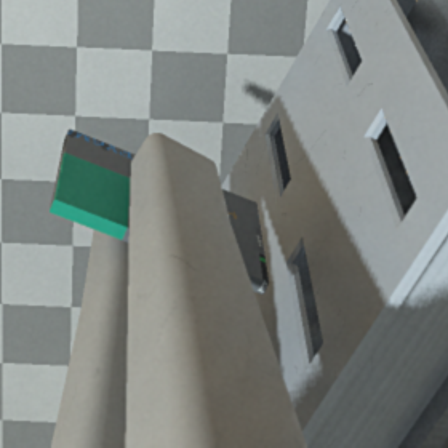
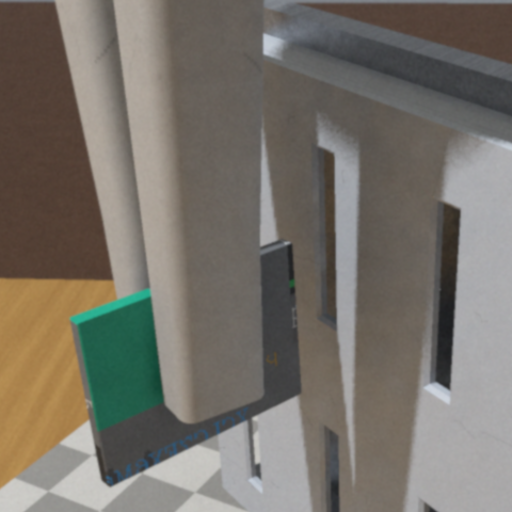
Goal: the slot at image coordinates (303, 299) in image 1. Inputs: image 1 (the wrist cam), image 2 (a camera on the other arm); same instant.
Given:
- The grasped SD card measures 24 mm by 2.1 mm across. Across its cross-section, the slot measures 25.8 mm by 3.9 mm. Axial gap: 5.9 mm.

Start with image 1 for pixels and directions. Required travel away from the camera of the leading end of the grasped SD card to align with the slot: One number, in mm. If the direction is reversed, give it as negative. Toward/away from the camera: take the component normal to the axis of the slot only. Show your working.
Image 1: leading end at (260, 246), slot at (303, 299)
Image 2: leading end at (293, 318), slot at (324, 240)
Let g be the gap along the axis, d the offset away from image 1's camera, and s the offset downward in image 1
s ≈ -4.4 mm
In image 1 it looks 8.7 mm out along the axis: 0.94 g + 0.34 d = 8.7
In image 2 it looks 9.0 mm across the axis (down is positive): 1.0 d + 0.06 s = 9.0
Solving: g = 5.9 mm, d = 9.3 mm
Final answer: -9.3
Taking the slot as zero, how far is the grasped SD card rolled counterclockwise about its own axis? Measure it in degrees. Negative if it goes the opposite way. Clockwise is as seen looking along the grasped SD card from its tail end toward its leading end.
+2
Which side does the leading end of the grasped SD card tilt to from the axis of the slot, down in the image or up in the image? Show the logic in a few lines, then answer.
Leading end at (260, 246)
30 mm back along its center line: (72, 172)
If it were straight, that would be at (77, 162)
The difference has a component of 11.3 px down in the image
At about 6.99 px/mm, that's 11.3 / 6.99 = 1.6 mm
Its tail end leans asin(1.6 / 30) = 3° that way, so its leading end points up in the image
Final answer: Up
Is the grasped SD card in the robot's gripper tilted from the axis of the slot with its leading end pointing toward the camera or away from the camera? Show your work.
If it were straight, the grasped SD card would be seen about 73° from end-on
It's seen about 75° from end-on
Its tail end leans 75 - 73 = 2° away from the camera, so its leading end points toward the camera
Final answer: Toward
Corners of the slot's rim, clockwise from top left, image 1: (300, 241), (320, 343), (306, 366), (288, 261)
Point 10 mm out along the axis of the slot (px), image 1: (240, 271)
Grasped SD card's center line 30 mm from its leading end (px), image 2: (104, 400)
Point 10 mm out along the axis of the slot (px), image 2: (264, 260)
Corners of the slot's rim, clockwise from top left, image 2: (314, 147), (331, 155), (334, 326), (318, 316)
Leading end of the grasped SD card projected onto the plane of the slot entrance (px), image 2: (327, 305)
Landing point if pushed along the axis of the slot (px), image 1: (295, 262)
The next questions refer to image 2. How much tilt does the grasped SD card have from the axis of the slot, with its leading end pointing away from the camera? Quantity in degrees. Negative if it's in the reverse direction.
+3
